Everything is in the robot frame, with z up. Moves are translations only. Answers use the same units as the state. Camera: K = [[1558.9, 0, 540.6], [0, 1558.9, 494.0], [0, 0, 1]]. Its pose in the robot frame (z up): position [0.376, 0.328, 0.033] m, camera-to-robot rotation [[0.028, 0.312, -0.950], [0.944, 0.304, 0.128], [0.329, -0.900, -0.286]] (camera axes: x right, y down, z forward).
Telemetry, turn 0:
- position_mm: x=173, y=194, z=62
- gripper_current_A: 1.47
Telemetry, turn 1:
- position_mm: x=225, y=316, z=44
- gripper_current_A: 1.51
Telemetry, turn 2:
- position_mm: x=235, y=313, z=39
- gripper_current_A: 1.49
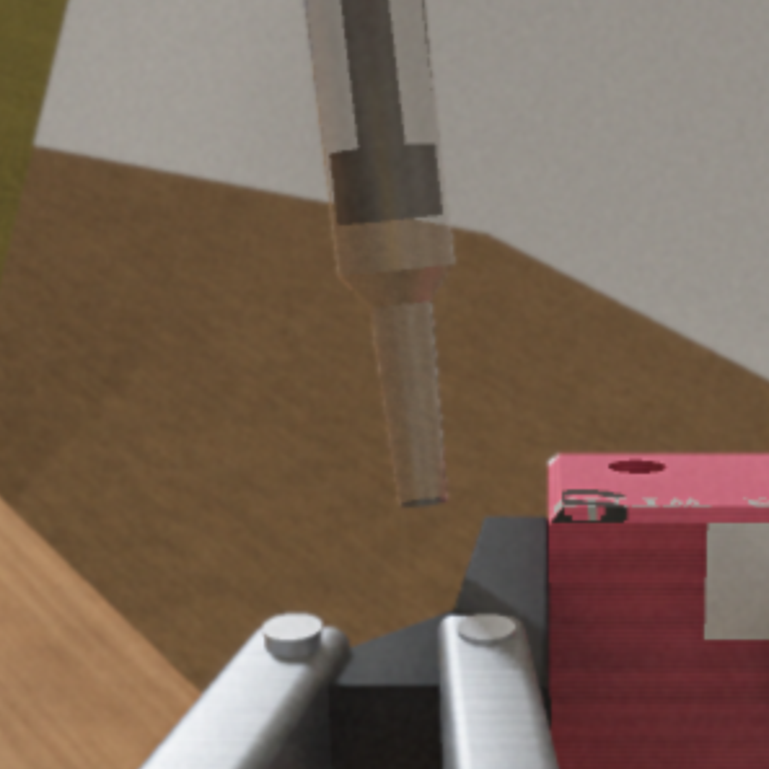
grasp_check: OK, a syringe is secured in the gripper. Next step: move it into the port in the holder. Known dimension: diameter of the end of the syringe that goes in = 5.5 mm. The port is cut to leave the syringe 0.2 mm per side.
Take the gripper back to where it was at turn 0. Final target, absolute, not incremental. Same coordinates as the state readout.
x=173, y=194, z=62

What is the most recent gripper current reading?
1.49 A

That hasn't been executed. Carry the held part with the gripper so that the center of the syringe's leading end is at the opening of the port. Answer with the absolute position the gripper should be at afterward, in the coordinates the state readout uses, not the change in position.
x=220, y=333, z=44
